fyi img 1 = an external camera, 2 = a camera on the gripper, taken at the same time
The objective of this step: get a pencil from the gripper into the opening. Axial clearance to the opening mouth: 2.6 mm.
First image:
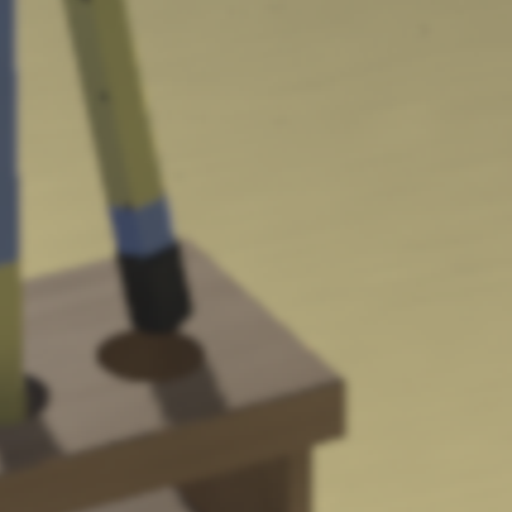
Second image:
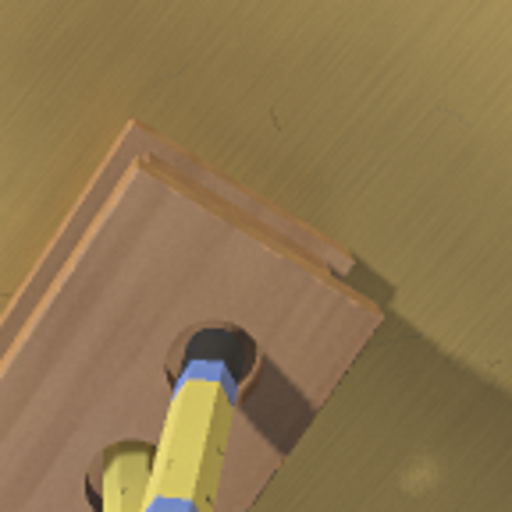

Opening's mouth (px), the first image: x=150, y=355
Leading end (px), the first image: x=162, y=322
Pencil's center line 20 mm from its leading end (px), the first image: x=128, y=159
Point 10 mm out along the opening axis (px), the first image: x=150, y=273
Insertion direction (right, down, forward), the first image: [-0.02, 0.83, 0.56]
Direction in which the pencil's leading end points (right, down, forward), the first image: [0.16, 0.81, 0.56]
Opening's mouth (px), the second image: x=213, y=366
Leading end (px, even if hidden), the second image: x=215, y=351
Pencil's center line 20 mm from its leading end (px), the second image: x=199, y=419
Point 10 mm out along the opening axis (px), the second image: x=218, y=391
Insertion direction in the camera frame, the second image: [0.08, -0.19, 0.98]
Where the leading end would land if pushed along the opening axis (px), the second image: x=214, y=345
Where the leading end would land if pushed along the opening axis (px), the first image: x=163, y=344
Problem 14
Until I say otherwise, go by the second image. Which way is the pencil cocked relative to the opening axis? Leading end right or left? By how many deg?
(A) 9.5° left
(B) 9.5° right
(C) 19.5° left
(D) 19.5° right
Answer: B
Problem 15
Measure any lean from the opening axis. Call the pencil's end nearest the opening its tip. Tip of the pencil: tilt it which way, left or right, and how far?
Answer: 9.5° to the left
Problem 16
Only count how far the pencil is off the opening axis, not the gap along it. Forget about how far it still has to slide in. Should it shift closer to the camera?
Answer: No
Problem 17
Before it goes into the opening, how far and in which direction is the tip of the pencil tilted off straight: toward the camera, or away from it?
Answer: 3.6° toward the camera
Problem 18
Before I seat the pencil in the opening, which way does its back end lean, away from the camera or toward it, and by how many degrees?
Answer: Away from the camera, by 3.6 degrees.
